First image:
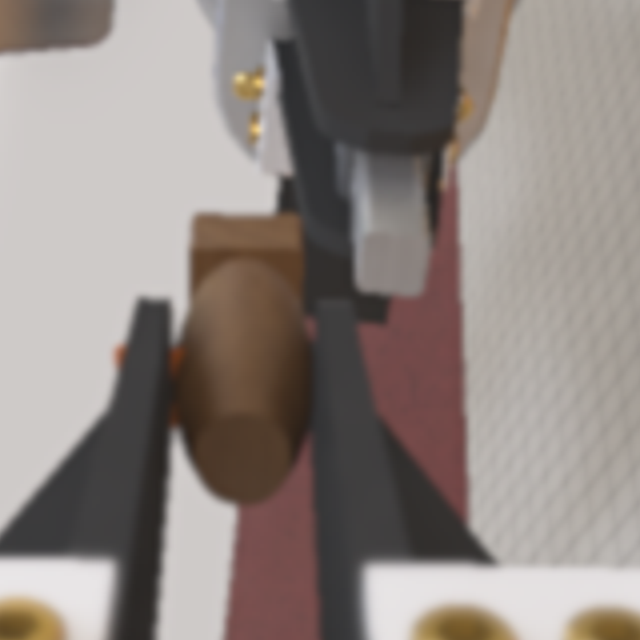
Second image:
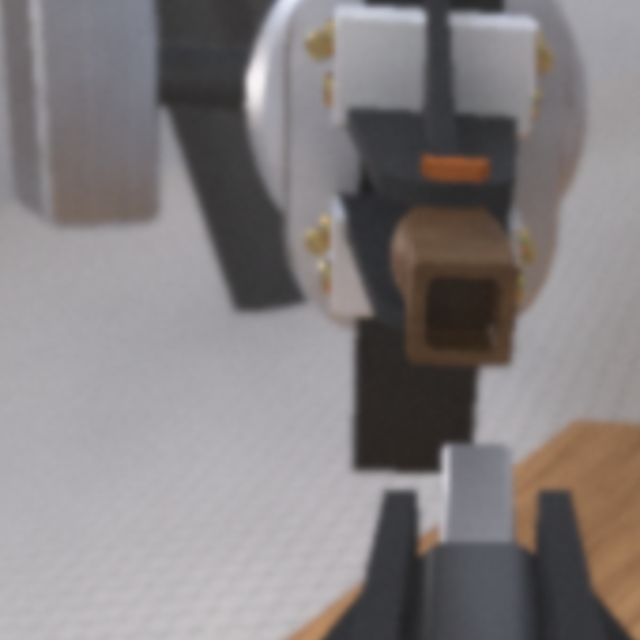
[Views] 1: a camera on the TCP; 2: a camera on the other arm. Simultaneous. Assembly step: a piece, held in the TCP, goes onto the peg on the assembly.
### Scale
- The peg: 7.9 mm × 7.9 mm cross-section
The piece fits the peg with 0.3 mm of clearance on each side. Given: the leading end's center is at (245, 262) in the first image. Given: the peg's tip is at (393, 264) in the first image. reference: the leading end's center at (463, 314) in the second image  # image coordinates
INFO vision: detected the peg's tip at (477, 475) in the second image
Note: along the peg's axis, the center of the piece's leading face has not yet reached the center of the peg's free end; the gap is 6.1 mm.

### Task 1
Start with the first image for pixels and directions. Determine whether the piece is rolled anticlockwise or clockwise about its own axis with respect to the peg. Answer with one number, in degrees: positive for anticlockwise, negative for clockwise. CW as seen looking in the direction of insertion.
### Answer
4
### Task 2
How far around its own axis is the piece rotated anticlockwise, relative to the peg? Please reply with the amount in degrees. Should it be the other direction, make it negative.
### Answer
4
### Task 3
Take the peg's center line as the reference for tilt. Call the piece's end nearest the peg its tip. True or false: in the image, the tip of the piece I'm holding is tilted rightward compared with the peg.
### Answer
False
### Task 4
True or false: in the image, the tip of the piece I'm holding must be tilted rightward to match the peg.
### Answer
True
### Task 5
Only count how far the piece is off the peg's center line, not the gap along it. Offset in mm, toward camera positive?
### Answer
3.5 mm
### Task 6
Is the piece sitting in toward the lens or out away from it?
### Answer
in
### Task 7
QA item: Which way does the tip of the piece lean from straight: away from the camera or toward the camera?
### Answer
The tip leans 4° away from the camera.
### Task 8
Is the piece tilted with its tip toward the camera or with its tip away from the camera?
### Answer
It's tilted 4° with its tip away from the camera.
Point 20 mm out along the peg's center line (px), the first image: (401, 354)
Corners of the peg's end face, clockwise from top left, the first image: (363, 230), (432, 237), (421, 296), (355, 290)
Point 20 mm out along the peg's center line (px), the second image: (477, 409)
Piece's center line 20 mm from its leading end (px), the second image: (454, 269)
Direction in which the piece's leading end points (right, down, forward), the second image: [0.07, 0.46, -0.89]
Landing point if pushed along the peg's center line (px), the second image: (462, 332)
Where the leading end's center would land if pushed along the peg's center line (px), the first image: (248, 237)
